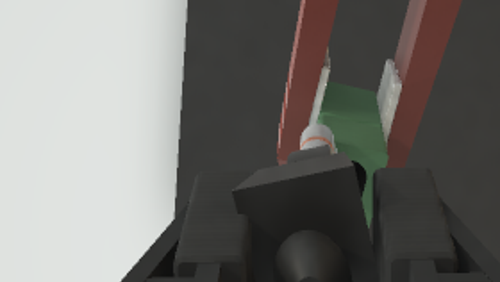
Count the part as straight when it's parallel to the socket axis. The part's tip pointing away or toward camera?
away
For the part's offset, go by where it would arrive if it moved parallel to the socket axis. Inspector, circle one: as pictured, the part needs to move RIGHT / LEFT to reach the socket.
Right
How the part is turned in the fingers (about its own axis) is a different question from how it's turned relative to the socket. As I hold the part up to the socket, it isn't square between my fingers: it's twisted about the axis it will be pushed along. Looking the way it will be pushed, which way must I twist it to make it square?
Clockwise
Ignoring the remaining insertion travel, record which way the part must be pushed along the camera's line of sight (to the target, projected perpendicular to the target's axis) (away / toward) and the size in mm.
Away, 6.9 mm
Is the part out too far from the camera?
No
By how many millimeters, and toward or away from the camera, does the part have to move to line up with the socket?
6.9 mm away from the camera.
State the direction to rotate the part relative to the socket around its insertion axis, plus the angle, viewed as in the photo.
clockwise, 26°
